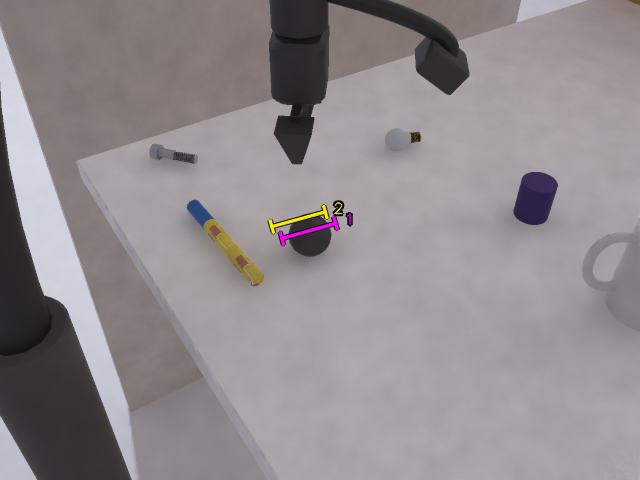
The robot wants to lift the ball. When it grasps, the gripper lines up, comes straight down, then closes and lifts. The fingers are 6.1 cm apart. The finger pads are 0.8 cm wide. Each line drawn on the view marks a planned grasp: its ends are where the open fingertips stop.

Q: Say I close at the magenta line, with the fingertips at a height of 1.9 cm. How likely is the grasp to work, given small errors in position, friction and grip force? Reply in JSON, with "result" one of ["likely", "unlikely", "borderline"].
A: {"result": "likely"}
